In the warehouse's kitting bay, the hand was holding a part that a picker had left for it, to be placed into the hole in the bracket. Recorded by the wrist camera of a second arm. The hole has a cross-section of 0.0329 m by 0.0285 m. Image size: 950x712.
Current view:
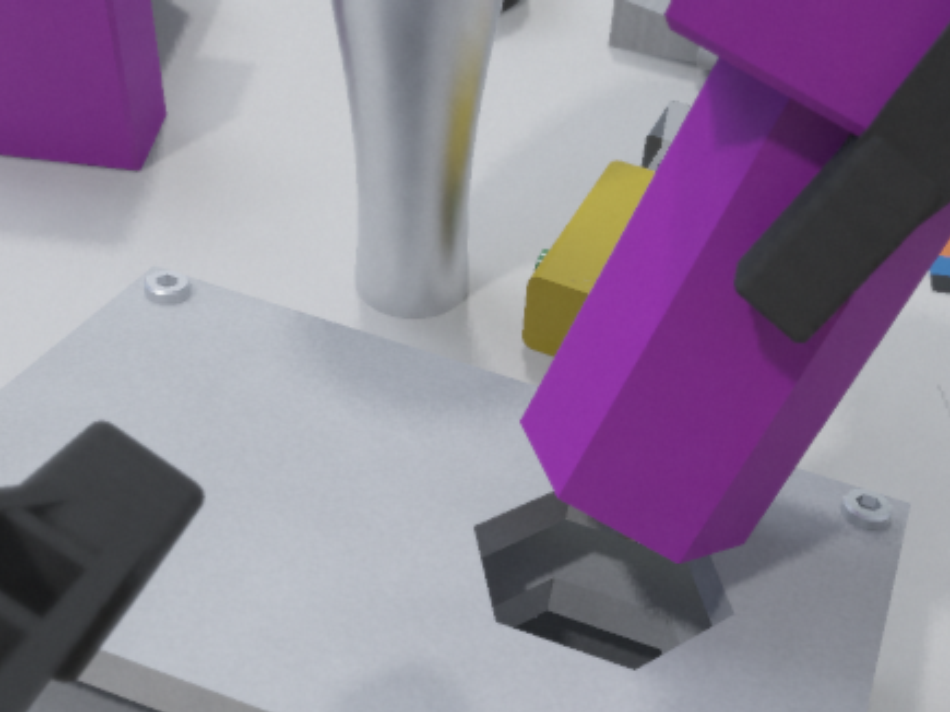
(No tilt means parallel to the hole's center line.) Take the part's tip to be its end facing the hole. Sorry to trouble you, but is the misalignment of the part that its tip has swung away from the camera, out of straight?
No

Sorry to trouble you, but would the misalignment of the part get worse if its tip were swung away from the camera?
No

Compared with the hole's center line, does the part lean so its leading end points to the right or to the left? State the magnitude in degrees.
Left, 17°

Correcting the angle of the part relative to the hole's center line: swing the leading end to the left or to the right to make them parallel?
Right

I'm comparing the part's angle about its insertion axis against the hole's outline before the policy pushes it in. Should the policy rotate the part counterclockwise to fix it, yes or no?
No.

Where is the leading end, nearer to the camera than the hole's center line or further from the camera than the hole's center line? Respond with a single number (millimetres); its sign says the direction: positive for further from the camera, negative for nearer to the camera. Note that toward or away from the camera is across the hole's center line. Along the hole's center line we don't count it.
6

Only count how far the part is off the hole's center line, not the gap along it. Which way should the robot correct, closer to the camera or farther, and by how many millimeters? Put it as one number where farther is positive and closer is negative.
-6 mm
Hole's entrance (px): [601, 569]
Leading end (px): [632, 483]
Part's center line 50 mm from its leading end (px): [868, 94]
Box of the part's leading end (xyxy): [523, 414, 737, 561]
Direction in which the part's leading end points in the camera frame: [-0.44, 0.77, 0.46]
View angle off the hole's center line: 49°
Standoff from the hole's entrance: 9 mm
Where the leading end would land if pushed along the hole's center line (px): [618, 542]
